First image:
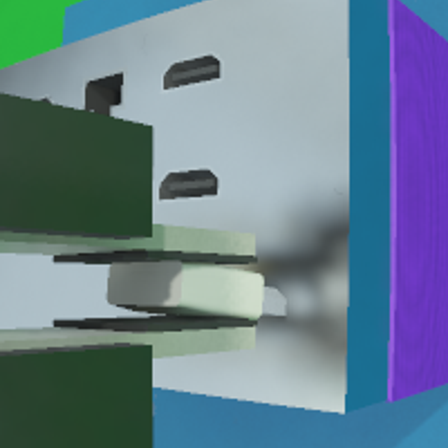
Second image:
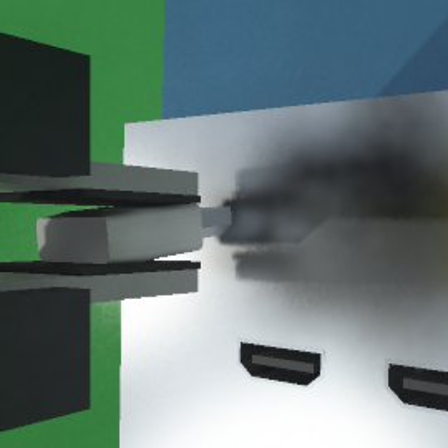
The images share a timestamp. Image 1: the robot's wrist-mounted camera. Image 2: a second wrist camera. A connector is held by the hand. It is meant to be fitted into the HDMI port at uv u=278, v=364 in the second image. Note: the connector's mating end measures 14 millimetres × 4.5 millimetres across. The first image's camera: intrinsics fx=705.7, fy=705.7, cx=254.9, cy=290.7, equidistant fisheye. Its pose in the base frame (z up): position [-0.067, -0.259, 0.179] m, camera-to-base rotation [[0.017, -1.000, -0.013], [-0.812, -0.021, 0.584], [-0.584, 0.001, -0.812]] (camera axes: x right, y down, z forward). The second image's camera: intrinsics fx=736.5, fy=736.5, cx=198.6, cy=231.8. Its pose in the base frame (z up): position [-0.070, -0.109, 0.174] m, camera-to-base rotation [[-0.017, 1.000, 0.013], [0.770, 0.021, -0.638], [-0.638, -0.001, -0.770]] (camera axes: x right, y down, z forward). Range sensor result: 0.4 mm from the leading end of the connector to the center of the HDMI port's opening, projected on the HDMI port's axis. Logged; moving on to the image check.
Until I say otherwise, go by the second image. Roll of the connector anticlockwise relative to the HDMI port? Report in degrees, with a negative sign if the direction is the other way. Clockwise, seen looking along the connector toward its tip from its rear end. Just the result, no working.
1
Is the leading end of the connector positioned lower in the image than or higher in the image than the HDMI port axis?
Higher
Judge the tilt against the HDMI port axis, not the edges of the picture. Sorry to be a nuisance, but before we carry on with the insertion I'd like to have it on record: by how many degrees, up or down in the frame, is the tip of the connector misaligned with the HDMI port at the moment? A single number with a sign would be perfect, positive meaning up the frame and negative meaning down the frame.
+6°
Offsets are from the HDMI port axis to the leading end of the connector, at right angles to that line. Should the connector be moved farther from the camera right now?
No
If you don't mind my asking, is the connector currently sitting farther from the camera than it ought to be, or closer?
farther
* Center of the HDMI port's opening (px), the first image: (187, 184)
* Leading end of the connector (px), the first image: (253, 301)
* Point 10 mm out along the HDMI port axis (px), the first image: (151, 177)
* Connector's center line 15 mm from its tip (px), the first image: (197, 292)
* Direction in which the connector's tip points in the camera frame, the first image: [0.57, 0.11, 0.81]
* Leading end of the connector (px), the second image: (199, 221)
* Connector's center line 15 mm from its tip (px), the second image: (135, 230)
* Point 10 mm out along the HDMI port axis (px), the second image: (239, 373)
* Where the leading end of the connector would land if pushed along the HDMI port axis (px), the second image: (200, 221)
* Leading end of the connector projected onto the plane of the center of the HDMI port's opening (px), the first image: (254, 301)
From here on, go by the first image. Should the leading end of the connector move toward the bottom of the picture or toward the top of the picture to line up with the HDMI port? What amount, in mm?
20.1 mm up
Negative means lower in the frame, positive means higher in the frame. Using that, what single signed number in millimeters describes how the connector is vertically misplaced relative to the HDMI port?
-20.1 mm
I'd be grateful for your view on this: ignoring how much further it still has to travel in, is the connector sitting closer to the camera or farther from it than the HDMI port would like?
closer
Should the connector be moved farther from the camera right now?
Yes
